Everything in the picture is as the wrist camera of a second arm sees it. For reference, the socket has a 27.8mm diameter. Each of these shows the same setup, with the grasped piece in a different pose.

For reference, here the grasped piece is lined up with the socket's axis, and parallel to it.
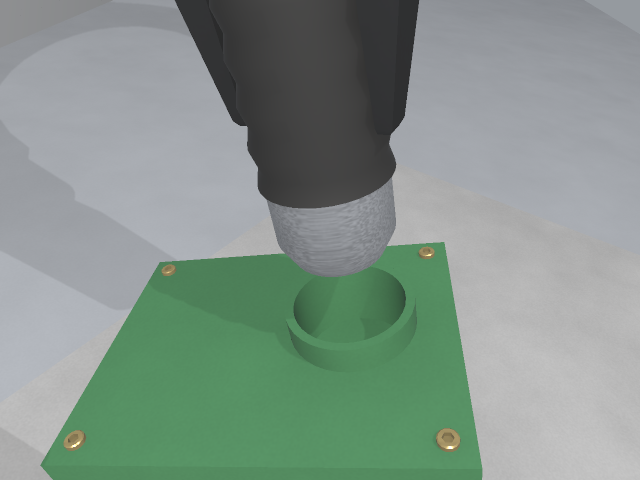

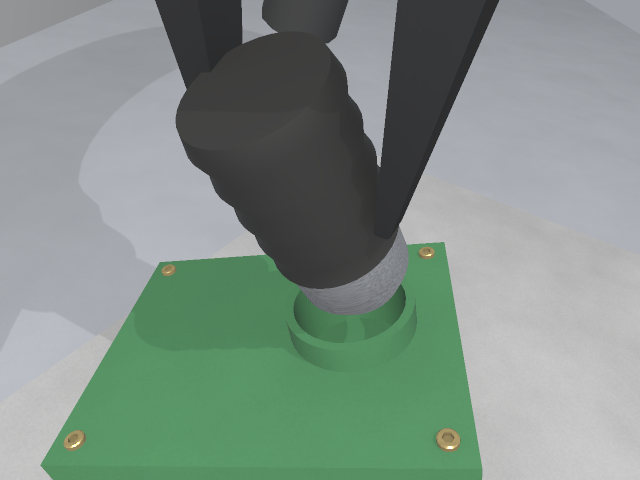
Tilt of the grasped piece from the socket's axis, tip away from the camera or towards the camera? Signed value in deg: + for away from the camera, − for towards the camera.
17
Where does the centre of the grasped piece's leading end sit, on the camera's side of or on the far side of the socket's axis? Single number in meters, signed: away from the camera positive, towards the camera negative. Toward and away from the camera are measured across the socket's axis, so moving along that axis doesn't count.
0.002
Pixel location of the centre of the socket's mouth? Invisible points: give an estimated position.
[348, 300]
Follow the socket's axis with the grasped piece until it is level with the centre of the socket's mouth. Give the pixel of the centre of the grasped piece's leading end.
[362, 293]
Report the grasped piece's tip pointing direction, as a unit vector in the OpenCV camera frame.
[0.35, 0.56, 0.75]

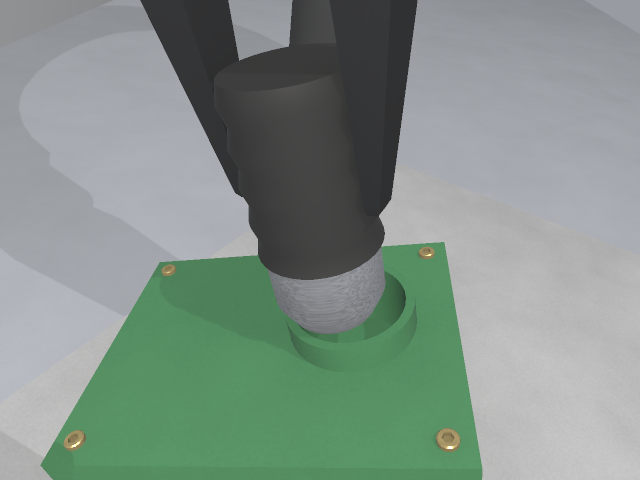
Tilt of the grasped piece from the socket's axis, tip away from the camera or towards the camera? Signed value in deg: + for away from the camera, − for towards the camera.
0
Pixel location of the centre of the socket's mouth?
[348, 300]
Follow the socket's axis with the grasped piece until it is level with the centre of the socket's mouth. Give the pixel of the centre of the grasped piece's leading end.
[333, 303]
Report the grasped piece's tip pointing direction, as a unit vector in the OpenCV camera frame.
[0.16, 0.81, 0.56]

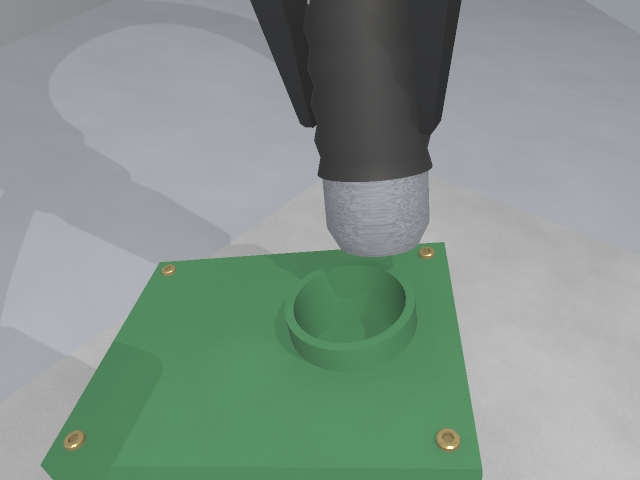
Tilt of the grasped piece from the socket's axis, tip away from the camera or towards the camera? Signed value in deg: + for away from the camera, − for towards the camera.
-16
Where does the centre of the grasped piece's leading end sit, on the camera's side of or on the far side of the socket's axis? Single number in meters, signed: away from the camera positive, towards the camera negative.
0.015
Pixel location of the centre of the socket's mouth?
[348, 300]
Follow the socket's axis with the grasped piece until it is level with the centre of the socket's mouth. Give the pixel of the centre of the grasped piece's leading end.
[380, 258]
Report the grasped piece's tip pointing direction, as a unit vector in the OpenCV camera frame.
[0.10, 0.94, 0.32]

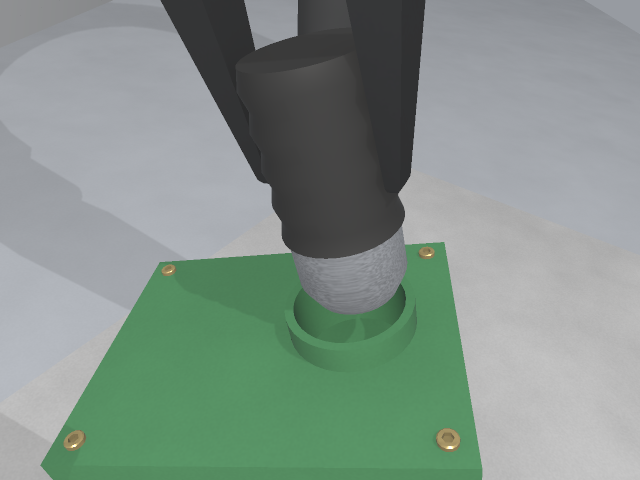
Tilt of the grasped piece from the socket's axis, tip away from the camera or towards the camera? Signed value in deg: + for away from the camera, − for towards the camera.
-1
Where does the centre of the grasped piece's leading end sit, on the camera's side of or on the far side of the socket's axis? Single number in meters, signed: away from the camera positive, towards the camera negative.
0.004
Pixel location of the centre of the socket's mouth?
[348, 300]
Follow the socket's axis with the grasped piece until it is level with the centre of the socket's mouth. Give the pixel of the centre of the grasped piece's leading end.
[357, 289]
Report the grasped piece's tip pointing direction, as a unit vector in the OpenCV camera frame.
[0.21, 0.81, 0.54]

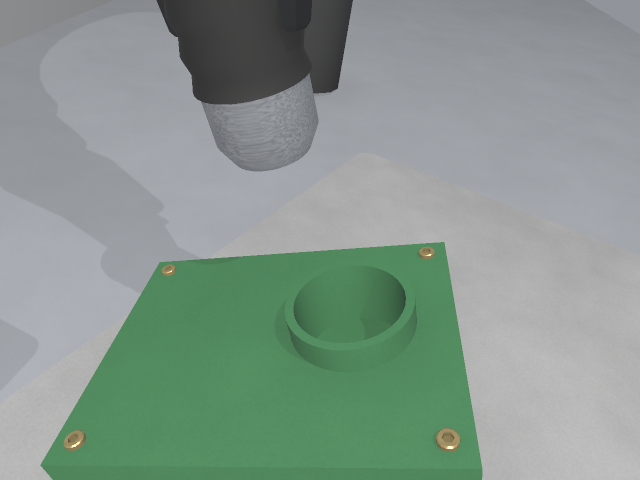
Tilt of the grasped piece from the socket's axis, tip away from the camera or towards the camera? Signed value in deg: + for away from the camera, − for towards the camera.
5
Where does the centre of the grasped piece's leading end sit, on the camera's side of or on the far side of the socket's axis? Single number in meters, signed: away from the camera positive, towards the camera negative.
0.029
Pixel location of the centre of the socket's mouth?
[348, 300]
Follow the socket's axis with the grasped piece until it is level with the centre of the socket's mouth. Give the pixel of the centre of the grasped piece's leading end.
[295, 244]
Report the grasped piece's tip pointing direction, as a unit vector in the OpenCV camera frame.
[0.18, 0.76, 0.63]

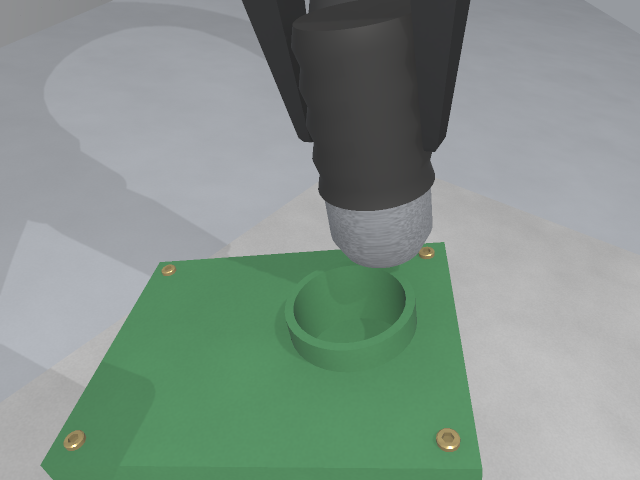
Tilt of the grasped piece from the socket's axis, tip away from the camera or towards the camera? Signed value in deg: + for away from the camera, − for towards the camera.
0
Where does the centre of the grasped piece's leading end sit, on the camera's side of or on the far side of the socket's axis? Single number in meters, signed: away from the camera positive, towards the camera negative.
0.017
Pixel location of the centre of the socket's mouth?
[348, 300]
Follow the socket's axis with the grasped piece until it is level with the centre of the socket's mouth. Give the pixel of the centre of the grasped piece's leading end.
[384, 253]
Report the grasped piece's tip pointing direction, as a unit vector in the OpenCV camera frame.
[0.16, 0.81, 0.56]

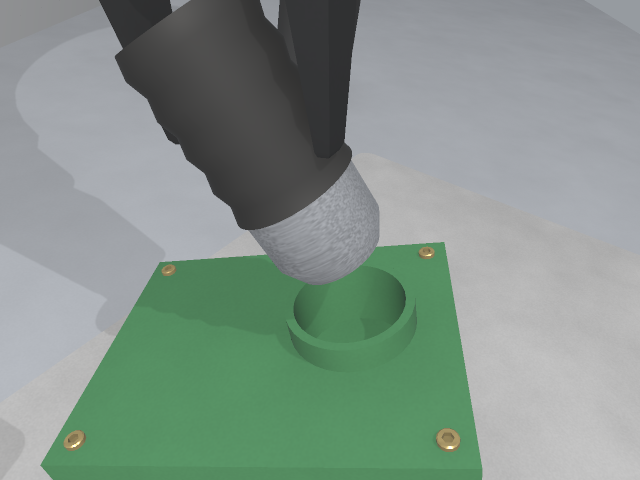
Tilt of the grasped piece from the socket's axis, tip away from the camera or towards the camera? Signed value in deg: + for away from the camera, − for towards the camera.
-5
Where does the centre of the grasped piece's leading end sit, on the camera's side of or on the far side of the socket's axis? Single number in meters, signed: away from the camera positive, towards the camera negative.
0.000
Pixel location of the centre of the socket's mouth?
[348, 300]
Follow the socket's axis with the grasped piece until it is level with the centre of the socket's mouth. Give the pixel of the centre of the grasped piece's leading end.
[347, 301]
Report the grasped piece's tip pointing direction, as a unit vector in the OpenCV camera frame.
[0.51, 0.74, 0.44]
